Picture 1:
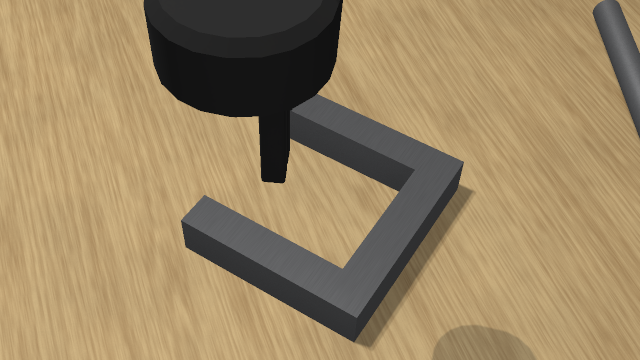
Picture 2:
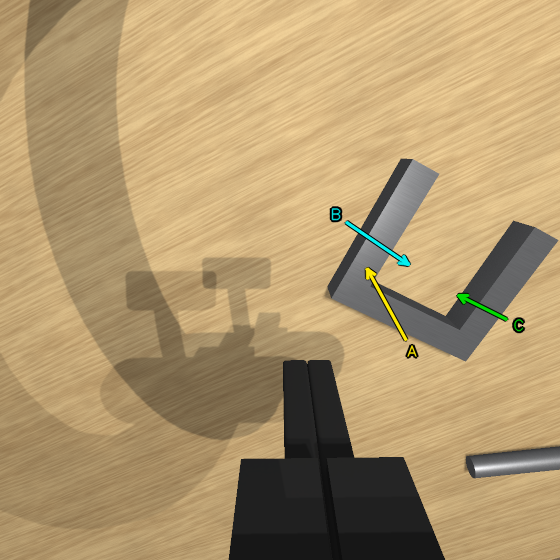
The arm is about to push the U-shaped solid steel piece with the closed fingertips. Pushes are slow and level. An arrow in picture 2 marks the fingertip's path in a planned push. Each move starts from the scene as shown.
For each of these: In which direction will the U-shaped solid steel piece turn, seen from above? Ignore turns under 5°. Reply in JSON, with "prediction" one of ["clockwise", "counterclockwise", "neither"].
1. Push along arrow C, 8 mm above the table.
{"prediction": "neither"}
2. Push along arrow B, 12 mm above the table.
{"prediction": "neither"}
